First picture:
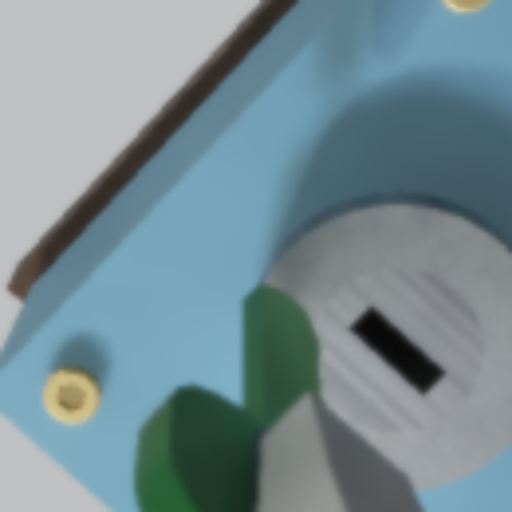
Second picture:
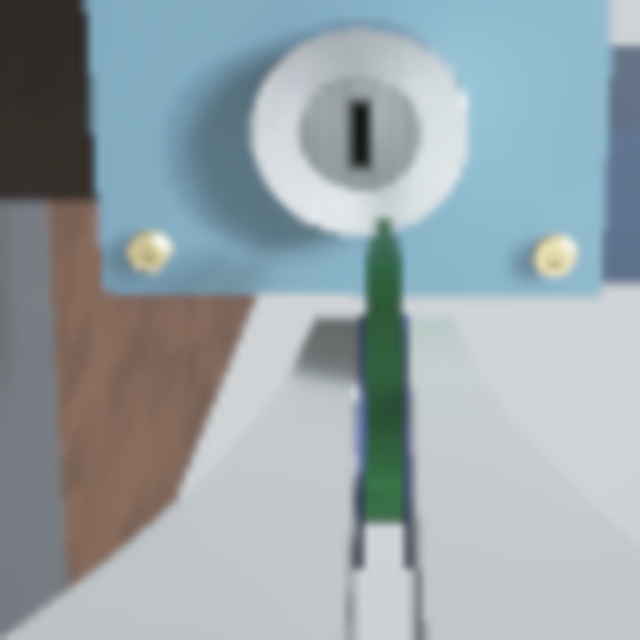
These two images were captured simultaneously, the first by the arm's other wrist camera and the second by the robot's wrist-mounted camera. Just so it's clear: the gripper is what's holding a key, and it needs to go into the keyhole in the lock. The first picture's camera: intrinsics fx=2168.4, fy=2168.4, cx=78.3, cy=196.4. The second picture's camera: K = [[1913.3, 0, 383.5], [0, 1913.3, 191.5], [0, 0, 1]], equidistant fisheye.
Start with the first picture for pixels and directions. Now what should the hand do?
Tilt the key's back end 4° toward the viewer, pivoting on its tip. Move the key 8.3 mm to the right and 4.6 mm away from the viewer. Then slide it straight in.
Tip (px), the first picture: (286, 309)
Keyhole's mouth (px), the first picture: (397, 350)
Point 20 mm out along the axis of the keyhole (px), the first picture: (407, 434)
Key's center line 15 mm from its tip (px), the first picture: (290, 382)
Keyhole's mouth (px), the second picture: (360, 133)
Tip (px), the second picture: (383, 226)
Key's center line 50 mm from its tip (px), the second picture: (383, 411)
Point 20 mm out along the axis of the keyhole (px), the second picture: (351, 201)
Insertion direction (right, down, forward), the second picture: [0.03, -0.36, 0.93]
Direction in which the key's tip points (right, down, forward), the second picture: [0.00, -0.29, 0.96]
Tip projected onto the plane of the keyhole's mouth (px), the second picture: (384, 213)
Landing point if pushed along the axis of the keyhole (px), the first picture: (287, 296)
